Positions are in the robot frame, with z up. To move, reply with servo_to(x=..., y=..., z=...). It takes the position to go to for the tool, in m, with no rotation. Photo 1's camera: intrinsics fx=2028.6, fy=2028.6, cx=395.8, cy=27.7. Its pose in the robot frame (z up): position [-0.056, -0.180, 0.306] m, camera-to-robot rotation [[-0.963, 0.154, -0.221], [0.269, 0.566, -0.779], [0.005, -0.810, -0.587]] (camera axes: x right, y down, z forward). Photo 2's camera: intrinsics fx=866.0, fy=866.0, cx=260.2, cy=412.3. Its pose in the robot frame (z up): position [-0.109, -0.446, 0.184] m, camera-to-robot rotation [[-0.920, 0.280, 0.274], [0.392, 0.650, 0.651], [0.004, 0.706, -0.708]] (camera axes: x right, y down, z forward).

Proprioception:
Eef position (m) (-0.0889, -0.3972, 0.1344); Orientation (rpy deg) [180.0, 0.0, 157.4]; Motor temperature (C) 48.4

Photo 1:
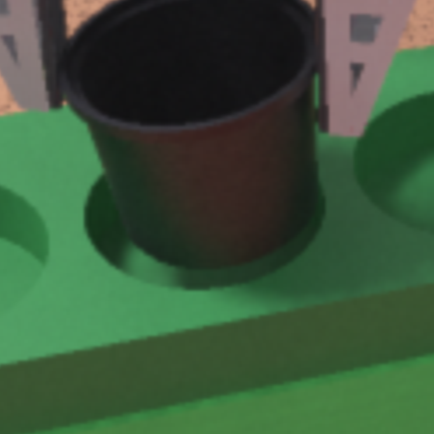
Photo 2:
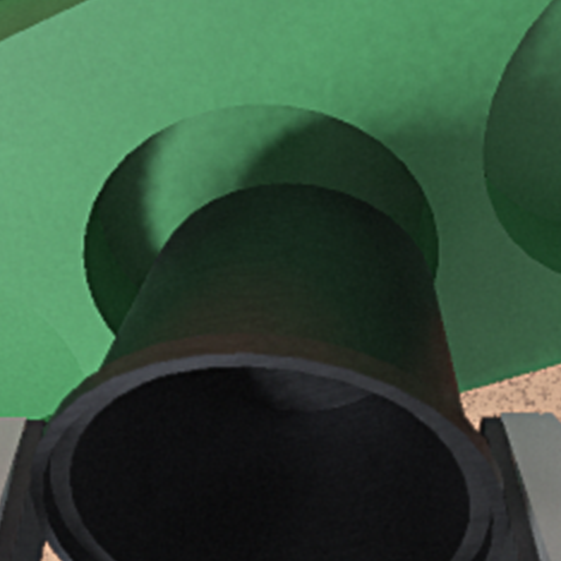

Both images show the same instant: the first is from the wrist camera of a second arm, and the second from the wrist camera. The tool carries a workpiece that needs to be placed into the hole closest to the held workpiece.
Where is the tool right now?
(-0.0889, -0.3972, 0.1344)
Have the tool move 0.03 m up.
servo_to(x=-0.0889, y=-0.3972, z=0.1644)
